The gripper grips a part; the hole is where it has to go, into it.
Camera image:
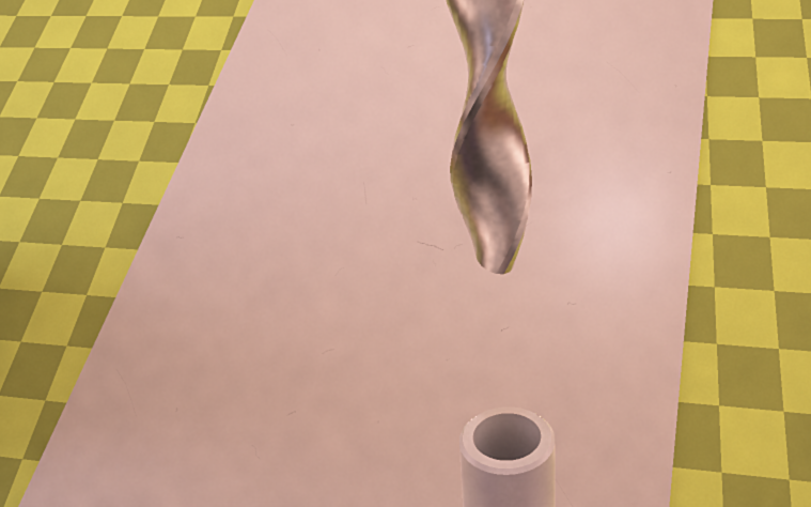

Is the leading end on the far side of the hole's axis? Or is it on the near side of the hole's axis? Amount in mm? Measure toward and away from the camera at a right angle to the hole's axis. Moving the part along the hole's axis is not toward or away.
Near side, 4.0 mm

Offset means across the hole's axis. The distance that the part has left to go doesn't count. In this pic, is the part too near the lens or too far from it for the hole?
Too near

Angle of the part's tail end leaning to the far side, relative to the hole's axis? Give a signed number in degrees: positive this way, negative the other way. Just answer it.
1

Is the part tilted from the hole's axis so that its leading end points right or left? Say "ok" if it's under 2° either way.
ok

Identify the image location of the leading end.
[494, 257]

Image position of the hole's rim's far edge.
[506, 413]

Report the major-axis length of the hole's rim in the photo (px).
68 px

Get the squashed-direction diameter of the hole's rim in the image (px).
47 px

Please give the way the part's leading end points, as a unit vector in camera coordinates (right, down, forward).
[0.03, 0.95, 0.31]

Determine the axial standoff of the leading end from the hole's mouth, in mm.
23.3 mm

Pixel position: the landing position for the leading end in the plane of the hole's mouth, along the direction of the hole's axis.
[500, 463]

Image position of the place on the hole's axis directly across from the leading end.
[501, 239]
